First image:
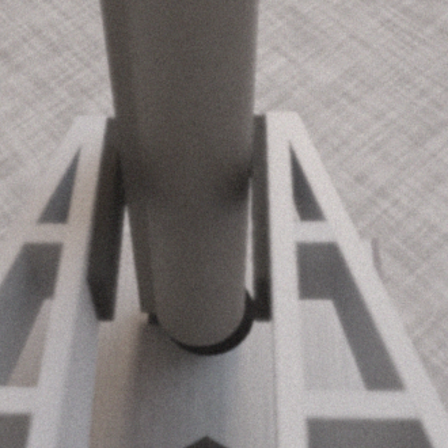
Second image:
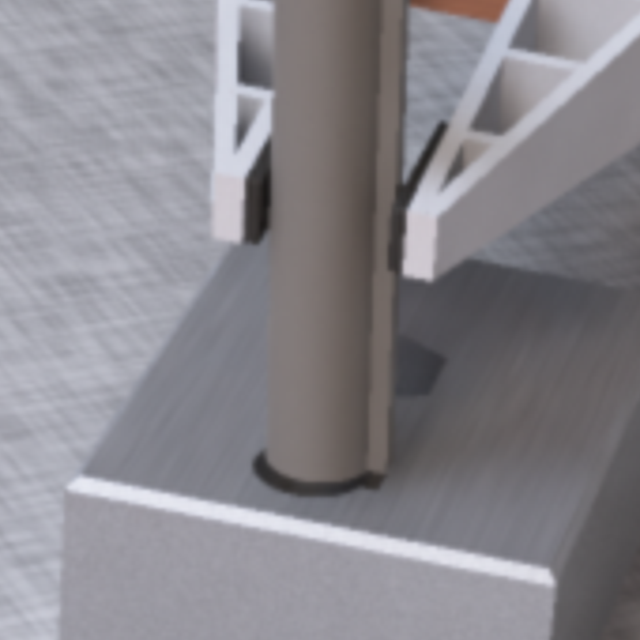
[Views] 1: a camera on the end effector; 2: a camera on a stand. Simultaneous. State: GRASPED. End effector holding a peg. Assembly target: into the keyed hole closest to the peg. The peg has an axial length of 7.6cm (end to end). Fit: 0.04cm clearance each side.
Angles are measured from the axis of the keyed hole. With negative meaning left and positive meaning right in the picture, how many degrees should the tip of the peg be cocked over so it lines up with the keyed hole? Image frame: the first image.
3°

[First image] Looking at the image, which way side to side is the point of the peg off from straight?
Left

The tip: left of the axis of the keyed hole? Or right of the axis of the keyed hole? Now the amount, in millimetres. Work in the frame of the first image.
1.2 mm left

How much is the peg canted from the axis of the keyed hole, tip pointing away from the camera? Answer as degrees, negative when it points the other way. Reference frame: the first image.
0

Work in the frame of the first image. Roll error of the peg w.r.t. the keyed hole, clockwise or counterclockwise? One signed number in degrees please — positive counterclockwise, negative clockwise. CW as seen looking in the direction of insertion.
0

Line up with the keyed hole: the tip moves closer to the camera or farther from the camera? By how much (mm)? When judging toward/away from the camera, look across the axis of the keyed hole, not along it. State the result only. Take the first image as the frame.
0.4 mm closer
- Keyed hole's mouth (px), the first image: [208, 312]
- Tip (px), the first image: [199, 303]
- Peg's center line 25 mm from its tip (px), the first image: [197, 218]
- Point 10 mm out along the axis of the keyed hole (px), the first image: [204, 281]
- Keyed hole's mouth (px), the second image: [310, 468]
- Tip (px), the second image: [320, 455]
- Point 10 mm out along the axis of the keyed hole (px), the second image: [315, 402]
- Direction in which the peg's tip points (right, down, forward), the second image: [-0.11, 0.85, 0.51]
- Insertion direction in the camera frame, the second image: [-0.15, 0.84, 0.52]
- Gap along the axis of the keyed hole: 2.3 mm
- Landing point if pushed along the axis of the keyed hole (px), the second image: [319, 471]
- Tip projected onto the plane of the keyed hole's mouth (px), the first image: [200, 310]

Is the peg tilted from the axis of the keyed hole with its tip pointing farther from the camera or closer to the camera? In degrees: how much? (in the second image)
1° closer

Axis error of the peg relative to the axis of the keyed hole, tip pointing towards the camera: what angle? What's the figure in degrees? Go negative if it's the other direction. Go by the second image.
1

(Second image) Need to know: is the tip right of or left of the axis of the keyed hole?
Right
